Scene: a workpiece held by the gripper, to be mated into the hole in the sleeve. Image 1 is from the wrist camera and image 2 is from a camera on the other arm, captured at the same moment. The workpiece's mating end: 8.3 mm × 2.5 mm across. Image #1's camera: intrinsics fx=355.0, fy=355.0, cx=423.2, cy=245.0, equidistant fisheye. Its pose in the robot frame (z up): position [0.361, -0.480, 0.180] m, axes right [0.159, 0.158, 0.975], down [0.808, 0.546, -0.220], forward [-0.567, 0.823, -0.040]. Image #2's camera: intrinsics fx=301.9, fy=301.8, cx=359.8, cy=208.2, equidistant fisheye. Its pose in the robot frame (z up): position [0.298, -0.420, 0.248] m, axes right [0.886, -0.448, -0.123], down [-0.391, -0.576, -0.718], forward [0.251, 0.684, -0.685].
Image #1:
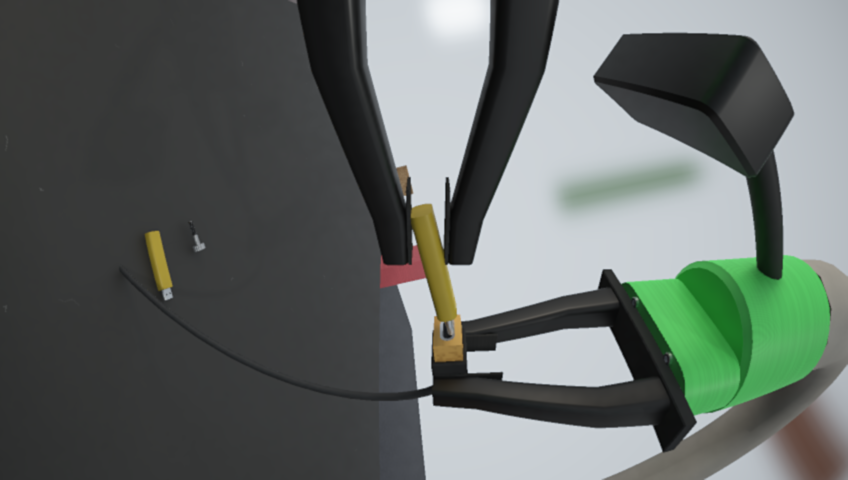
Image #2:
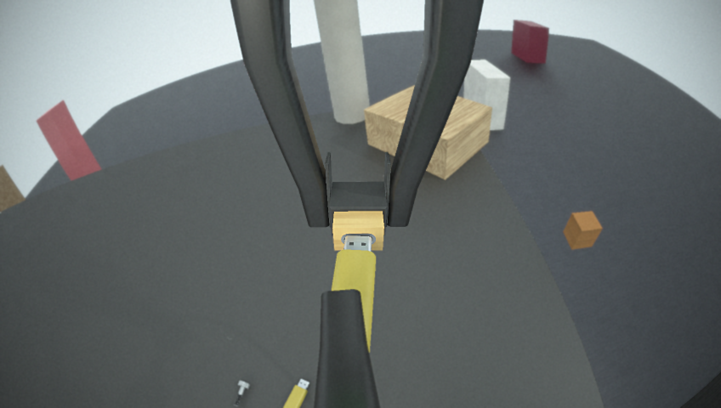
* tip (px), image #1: (451, 327)
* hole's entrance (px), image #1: (447, 329)
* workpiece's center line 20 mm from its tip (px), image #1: (439, 280)
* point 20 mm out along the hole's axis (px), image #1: (442, 284)
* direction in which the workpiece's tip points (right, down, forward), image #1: [0.24, 0.88, 0.40]
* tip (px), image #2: (358, 238)
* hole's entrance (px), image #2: (358, 239)
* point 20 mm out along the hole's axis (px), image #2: (358, 290)
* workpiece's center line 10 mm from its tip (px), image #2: (355, 264)
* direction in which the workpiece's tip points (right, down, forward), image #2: [0.08, -0.71, 0.70]
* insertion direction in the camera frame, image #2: [-0.01, -0.61, 0.79]
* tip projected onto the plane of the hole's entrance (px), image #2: (358, 236)
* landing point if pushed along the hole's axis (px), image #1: (451, 329)
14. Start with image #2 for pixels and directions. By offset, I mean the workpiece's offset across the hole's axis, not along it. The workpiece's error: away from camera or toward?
Toward the camera.
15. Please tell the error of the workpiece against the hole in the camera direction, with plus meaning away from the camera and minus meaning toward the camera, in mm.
-1.4 mm
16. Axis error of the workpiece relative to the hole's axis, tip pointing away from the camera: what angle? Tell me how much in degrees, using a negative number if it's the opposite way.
-7.5
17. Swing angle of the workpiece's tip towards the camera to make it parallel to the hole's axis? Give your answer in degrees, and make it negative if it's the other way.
-7.5
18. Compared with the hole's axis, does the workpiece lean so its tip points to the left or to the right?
right
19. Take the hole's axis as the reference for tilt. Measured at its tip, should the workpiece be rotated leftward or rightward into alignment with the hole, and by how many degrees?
Leftward, 5.2°
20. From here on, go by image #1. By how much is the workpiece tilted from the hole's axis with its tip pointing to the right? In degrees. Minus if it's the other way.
7.2
